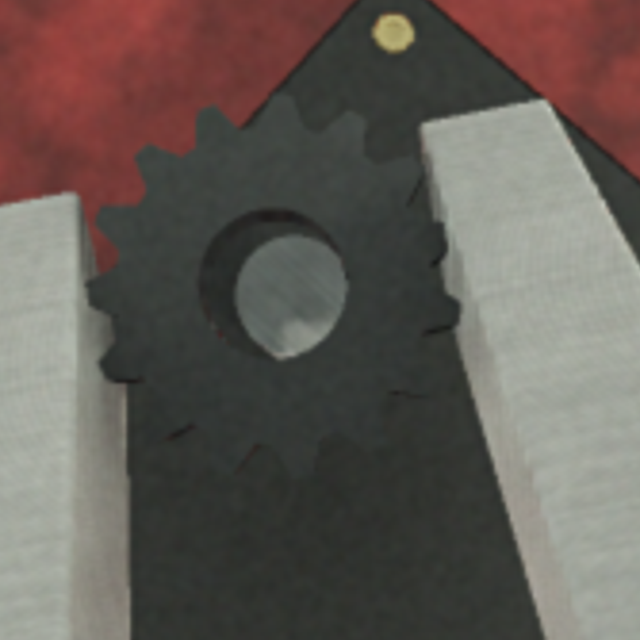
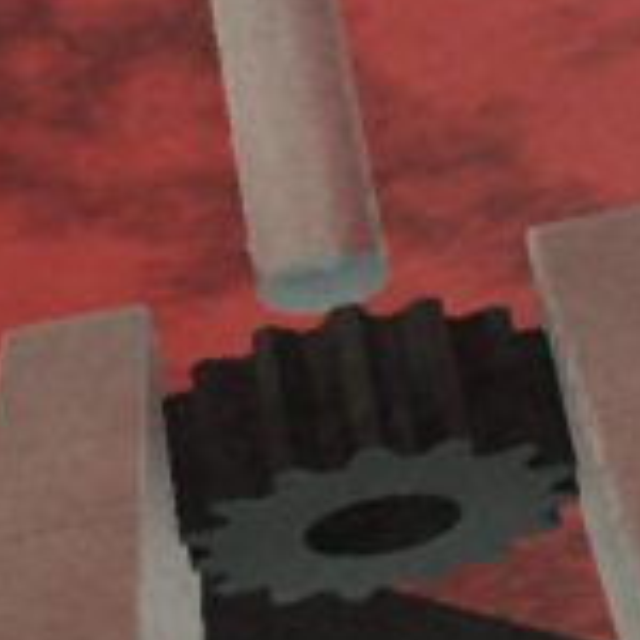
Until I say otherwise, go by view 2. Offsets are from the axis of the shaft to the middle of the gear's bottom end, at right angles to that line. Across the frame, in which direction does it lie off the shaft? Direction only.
right
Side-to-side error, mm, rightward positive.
1.0 mm
